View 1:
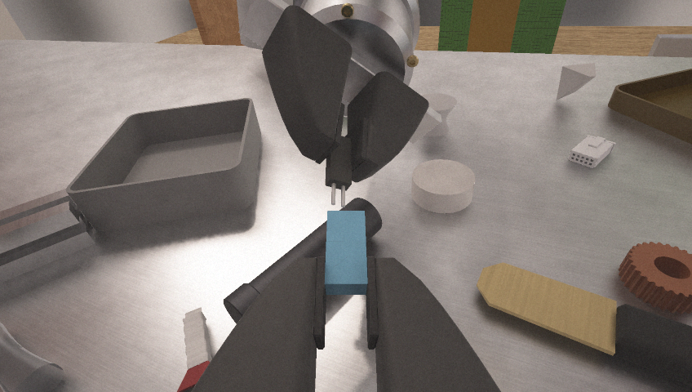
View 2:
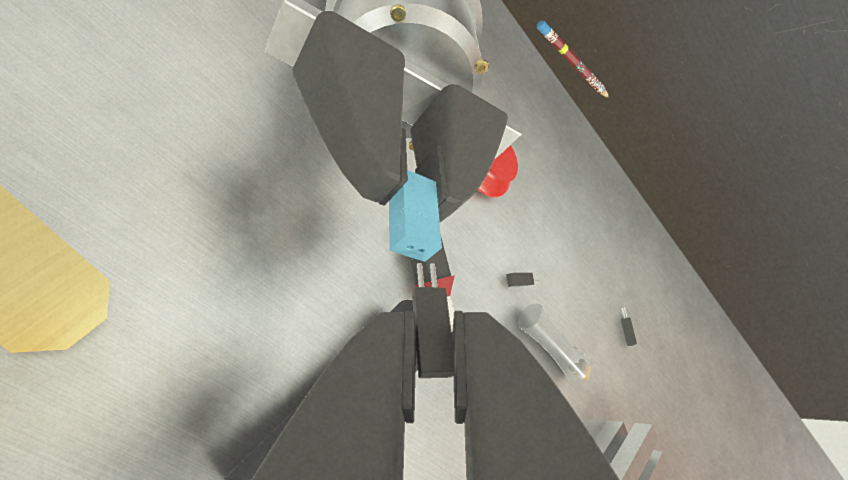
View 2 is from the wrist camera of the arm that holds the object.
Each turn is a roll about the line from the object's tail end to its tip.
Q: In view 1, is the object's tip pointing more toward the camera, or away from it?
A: toward

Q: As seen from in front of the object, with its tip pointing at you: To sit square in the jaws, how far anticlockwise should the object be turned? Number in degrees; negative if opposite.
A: -11

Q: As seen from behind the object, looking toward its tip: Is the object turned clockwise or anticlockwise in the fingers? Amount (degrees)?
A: clockwise, 11°

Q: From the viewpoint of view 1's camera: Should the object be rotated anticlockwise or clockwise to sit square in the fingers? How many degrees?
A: clockwise, 11°
